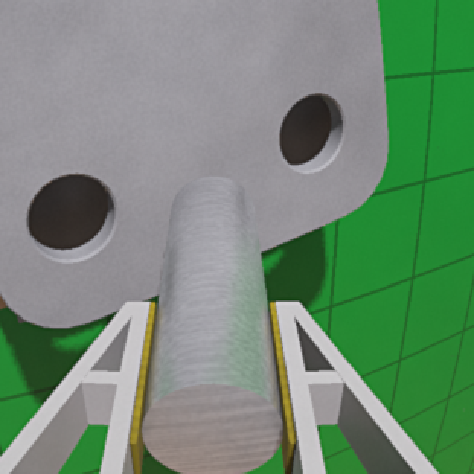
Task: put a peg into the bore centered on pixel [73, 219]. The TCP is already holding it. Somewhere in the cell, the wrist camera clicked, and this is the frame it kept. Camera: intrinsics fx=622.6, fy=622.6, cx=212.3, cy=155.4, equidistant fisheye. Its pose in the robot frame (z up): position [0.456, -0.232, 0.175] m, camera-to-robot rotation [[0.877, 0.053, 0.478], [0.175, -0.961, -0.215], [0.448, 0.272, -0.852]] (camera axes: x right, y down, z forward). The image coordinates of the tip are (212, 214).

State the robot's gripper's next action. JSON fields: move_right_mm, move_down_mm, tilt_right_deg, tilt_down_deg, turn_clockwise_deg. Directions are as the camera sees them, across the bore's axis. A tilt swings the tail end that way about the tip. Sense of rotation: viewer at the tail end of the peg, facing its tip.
{"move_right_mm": -28.3, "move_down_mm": 1.8, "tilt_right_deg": 27, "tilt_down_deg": -3, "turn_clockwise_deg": 0}

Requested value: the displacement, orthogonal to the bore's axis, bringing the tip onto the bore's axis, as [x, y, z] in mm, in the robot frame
[-27.4, -7.3, 0.0]

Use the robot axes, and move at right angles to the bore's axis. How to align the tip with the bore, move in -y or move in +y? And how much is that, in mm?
-y, 7 mm

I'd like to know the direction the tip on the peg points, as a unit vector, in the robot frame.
[0.43, 0.14, -0.89]

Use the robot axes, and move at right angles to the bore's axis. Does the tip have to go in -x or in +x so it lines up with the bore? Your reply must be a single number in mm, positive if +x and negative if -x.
-27

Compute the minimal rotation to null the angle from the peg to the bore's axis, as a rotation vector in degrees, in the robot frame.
[-9, 25, 0]
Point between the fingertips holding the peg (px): (212, 319)
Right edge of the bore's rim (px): (115, 211)
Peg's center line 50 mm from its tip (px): (212, 358)
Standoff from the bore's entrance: 15 mm
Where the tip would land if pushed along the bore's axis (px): (184, 192)
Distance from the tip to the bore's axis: 28 mm
